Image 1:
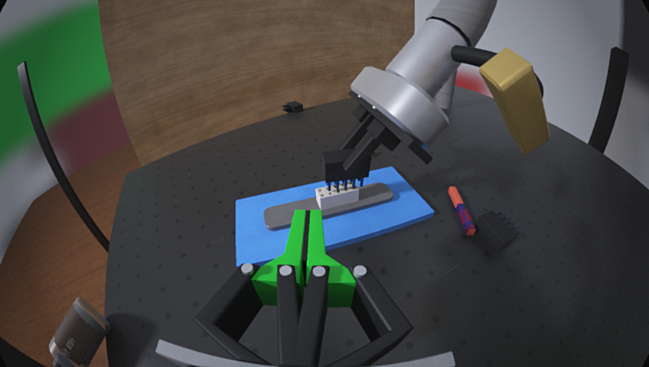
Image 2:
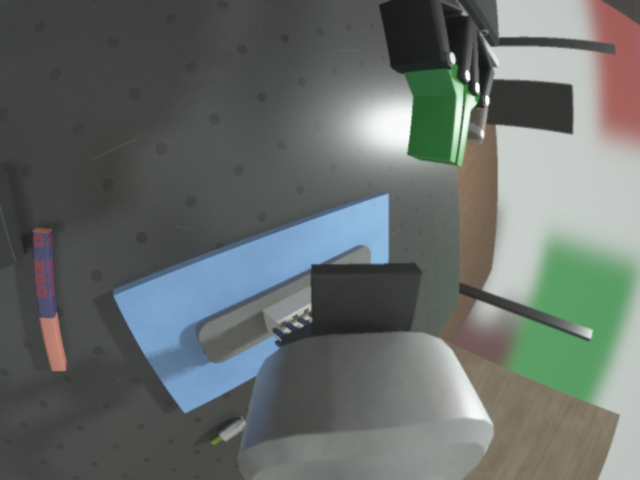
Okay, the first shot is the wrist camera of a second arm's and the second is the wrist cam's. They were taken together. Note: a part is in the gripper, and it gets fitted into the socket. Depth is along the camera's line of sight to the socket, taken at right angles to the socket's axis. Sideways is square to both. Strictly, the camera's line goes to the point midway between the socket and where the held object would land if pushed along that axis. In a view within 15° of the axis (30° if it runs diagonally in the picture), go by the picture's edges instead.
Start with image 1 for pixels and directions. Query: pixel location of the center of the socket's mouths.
(337, 188)
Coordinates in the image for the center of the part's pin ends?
(344, 185)
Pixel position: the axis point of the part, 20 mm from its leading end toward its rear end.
(345, 169)
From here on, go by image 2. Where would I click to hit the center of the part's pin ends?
(299, 325)
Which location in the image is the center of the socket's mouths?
(307, 317)
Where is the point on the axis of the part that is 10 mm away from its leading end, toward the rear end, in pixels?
(310, 331)
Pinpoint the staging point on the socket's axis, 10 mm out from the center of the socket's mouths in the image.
(318, 324)
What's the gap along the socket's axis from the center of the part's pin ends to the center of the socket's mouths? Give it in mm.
3 mm
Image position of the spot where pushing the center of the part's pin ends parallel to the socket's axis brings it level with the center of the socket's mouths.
(296, 323)
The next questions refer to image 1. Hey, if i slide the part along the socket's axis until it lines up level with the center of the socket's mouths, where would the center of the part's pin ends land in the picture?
(344, 187)
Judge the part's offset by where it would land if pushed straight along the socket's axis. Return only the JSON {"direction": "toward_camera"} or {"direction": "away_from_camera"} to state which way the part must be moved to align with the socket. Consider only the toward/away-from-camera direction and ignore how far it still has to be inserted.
{"direction": "toward_camera"}
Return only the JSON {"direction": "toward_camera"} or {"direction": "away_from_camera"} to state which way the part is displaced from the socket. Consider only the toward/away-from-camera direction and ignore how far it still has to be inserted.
{"direction": "away_from_camera"}
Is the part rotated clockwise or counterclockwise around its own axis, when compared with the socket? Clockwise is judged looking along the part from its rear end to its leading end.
clockwise
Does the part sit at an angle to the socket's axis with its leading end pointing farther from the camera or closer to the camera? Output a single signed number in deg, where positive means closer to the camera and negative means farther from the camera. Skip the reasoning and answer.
-7
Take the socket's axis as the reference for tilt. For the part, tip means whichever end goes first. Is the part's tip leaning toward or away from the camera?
It's leaning away from the camera.
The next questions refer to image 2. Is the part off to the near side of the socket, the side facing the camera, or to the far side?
near
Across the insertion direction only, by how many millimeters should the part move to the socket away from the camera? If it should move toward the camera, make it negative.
+4 mm
